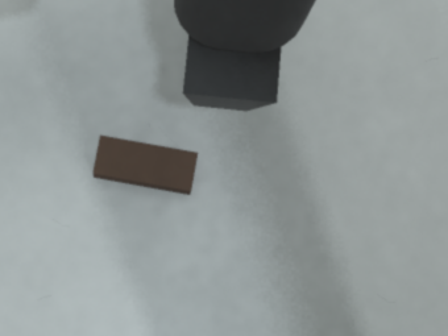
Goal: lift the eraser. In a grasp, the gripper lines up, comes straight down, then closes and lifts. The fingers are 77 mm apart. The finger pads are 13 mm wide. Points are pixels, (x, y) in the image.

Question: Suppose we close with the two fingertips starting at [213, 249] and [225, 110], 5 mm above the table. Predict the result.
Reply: The fingers miss it, and close on air.
